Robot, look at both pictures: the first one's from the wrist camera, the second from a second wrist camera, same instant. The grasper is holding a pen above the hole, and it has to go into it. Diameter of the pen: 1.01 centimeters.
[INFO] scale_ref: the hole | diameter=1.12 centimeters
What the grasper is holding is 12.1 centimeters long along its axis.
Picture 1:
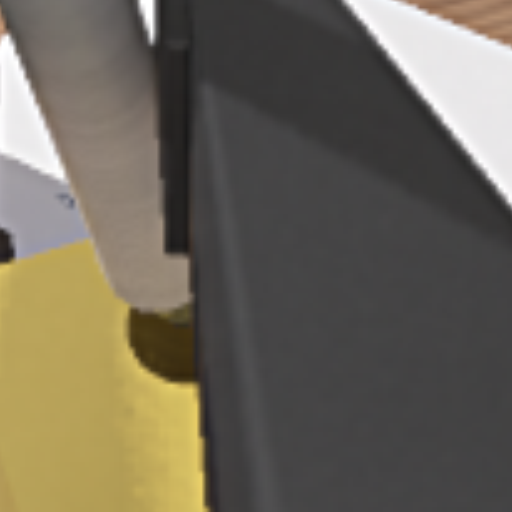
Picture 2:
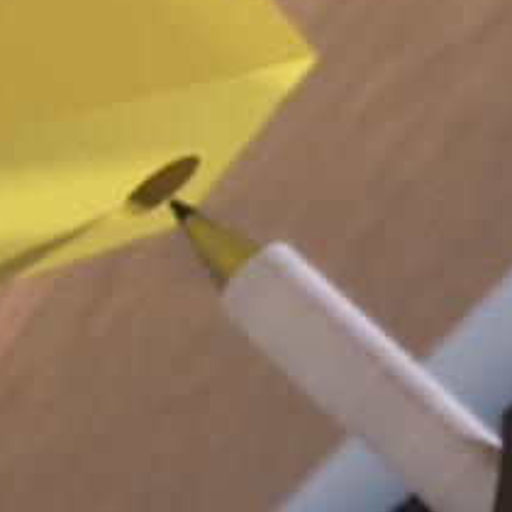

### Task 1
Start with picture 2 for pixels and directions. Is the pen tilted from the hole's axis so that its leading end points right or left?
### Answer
left
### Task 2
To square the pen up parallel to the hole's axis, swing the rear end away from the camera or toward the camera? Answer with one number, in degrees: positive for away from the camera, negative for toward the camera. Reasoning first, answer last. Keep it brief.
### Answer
If it were straight, the pen would be seen about 73° from end-on
It's seen about 64° from end-on
Its rear end leans 73 - 64 = 9° toward the camera, so its leading end points away from the camera
Answer: 9
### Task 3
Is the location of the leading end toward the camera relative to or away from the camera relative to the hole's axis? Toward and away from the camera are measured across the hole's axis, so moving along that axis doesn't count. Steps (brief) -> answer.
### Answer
Picture 2: leading end at (171, 201), hole at (159, 187)
Picture 1: leading end at (183, 323), hole at (186, 329)
Let g be the gap along the axis, d the offset away from picture 2's camera, and s the offset to the right in picture 2
s ≈ 0.0 mm
In picture 2 it looks 2.1 mm out along the axis: 0.95 g + 0.31 d = 2.1
In picture 1 it looks 0.4 mm out along the axis: 0.5 g + 0.83 d + 0.25 s = 0.4
Solving: g = 2.6 mm, d = -1.1 mm
Answer: toward
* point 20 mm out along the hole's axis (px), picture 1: (192, 209)
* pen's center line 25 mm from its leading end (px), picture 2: (324, 343)
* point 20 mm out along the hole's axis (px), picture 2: (266, 321)
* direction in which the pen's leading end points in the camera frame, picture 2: [-0.73, -0.62, 0.29]
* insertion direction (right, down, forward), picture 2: [-0.64, -0.75, 0.17]
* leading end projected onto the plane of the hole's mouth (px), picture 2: (158, 185)
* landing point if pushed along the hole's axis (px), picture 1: (183, 337)
